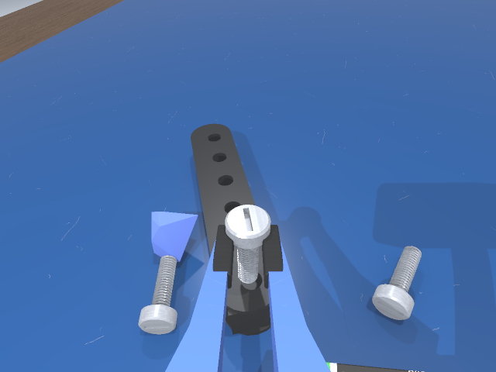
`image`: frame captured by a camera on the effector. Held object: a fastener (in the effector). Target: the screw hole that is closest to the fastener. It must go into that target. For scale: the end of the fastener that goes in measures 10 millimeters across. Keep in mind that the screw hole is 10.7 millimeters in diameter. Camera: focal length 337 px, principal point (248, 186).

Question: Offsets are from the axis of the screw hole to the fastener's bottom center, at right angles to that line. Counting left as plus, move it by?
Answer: -2 mm

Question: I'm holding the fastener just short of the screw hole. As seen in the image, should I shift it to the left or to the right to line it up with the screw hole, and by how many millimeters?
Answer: To the right, 2 mm

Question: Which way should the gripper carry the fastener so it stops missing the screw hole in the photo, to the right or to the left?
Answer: It should carry it to the right.

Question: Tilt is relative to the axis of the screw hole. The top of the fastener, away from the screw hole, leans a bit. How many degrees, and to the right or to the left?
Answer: 3.9° to the right

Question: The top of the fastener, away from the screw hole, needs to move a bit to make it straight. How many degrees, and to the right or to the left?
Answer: 3.9° to the left
